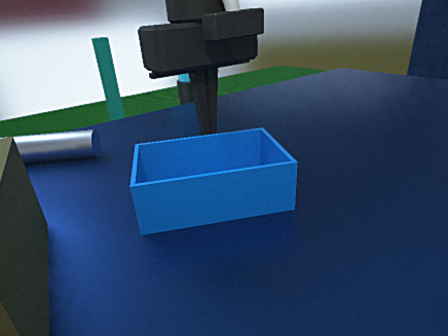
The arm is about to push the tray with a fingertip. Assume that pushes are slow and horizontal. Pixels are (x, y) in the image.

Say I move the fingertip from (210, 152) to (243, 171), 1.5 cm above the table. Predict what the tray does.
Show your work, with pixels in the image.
In the image, it goes mostly right.
The center of mass is at (210, 180).
The push's line passes above the center of mass.
Pushing right, above the center of mass, turns it clockwise.
Answer: It slides, and turns clockwise by about 25° (seen from above).
